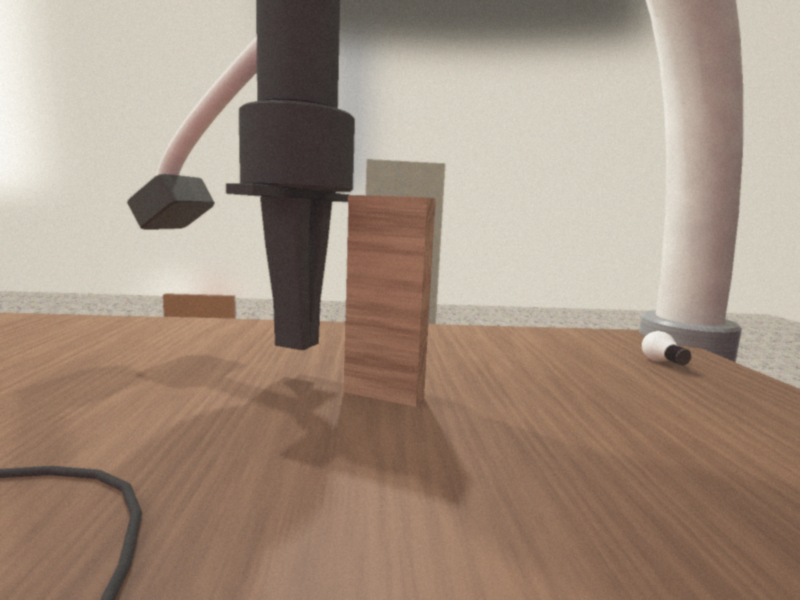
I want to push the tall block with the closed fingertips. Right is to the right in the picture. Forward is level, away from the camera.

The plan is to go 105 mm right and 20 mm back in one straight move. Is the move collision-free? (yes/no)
no
